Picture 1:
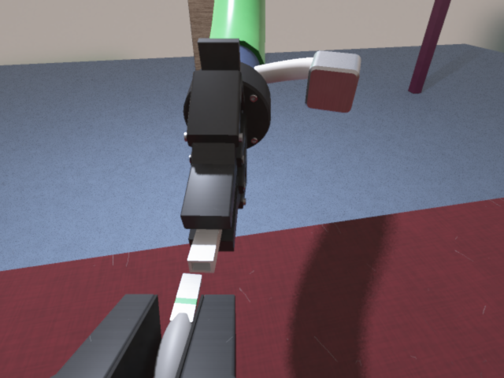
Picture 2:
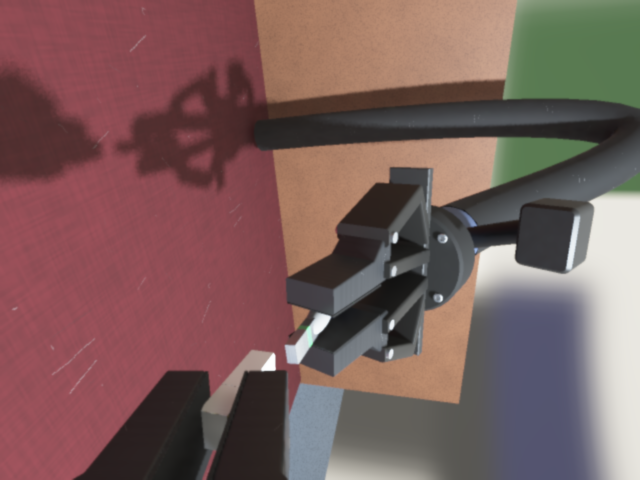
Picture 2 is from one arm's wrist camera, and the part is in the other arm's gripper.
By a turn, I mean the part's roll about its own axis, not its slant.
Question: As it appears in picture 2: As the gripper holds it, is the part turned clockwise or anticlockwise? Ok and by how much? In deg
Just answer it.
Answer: anticlockwise, 6.3°

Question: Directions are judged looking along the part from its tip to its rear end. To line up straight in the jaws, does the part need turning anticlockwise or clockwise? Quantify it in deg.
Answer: clockwise, 6.3°
